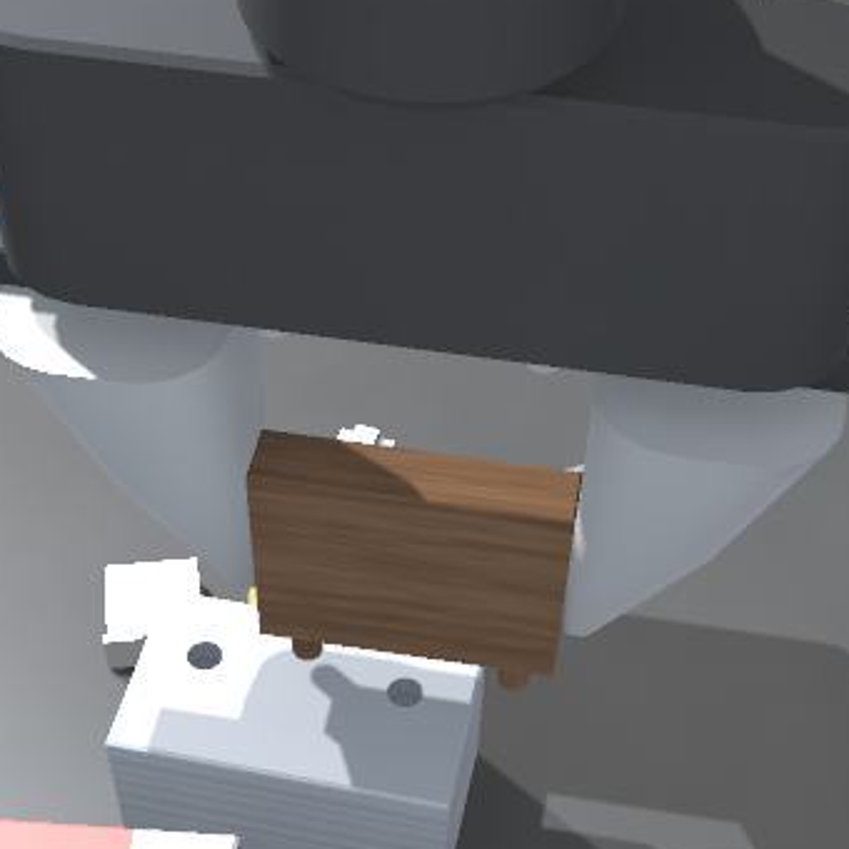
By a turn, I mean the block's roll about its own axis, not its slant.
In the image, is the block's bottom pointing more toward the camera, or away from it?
away
